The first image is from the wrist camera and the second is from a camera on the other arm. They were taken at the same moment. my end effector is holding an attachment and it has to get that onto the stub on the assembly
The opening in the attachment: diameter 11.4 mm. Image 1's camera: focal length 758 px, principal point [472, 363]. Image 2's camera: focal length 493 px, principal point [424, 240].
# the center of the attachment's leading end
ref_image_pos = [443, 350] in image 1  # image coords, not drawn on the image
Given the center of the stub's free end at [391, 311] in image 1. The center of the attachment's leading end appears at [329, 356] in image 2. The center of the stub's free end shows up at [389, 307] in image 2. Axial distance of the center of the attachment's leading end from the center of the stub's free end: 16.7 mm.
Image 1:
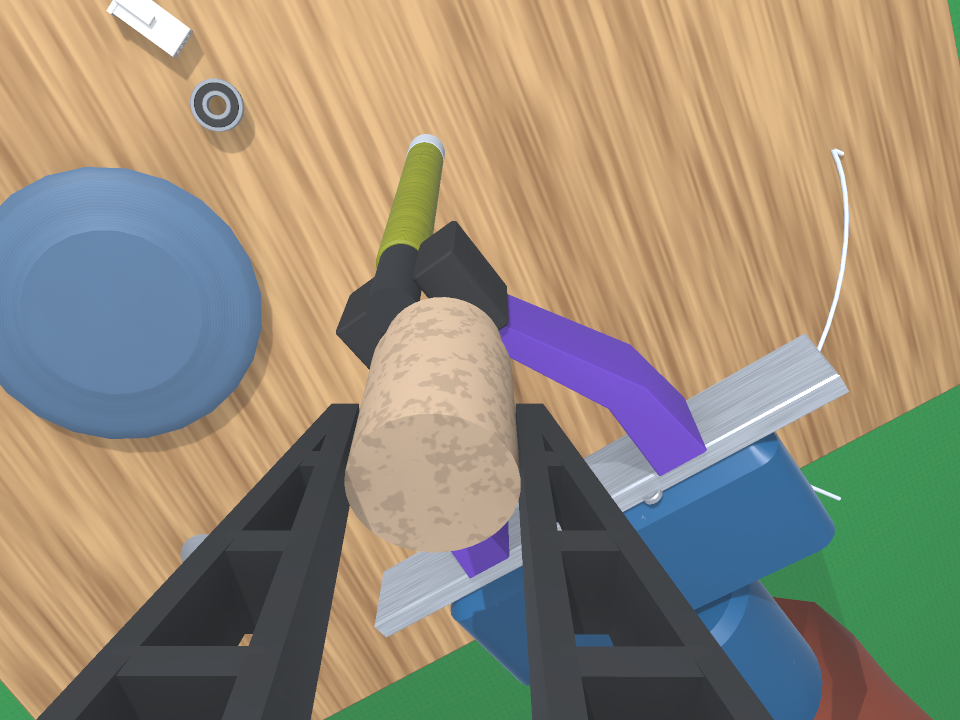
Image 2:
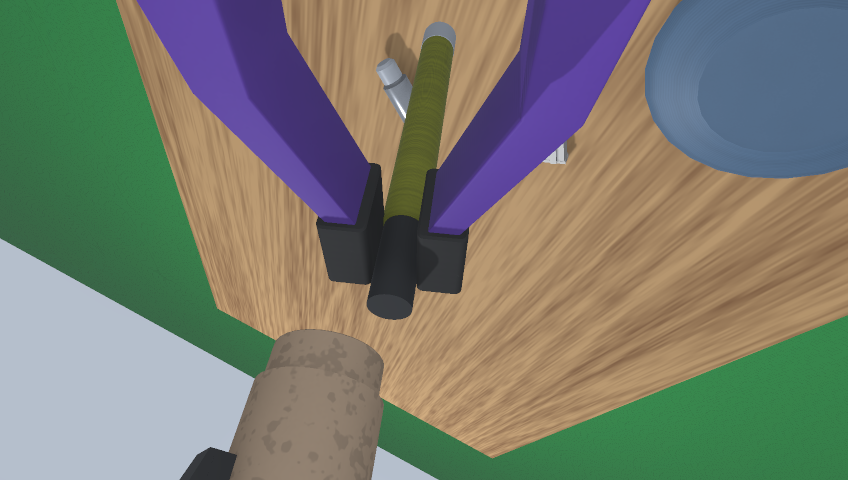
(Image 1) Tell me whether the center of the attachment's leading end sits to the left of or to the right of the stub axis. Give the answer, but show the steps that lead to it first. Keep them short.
Leading end at [443, 350], stub at [391, 311]
Gap along the axis ≈ 16.7 mm
Pushed straight on, it lands at [446, 310]
Its miss has a component of 53.7 px to the right
Scale that way ≈ 4.97 px/mm
Offset = 53.7 / 4.97 = 10.8 mm
So: right
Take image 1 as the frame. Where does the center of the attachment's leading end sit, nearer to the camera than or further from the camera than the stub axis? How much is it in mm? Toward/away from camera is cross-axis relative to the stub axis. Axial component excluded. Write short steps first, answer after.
Image 1: leading end at [443, 350], stub at [391, 311]
Image 2: leading end at [329, 356], stub at [389, 307]
Let g be the gap along the axis, d the offset away from image 1's camera, and s the offset to the right in image 1
s ≈ 10.8 mm
In image 1 it looks 4.9 mm out along the axis: 0.45 g + 0.89 d - 0.07 s = 4.9
In image 2 it looks 11.6 mm out along the axis: 0.85 g - 0.41 d - 0.33 s = 11.6
Solving: g = 16.8 mm, d = -2.1 mm
So: nearer, 2.1 mm
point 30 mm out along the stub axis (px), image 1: [374, 390]
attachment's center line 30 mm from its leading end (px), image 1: [435, 448]
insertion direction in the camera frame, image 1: [0.00, -0.50, 0.87]
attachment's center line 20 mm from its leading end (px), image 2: [302, 463]
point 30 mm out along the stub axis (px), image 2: [364, 441]
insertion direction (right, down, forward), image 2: [0.11, -0.76, 0.64]
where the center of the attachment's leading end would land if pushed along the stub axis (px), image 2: [347, 287]
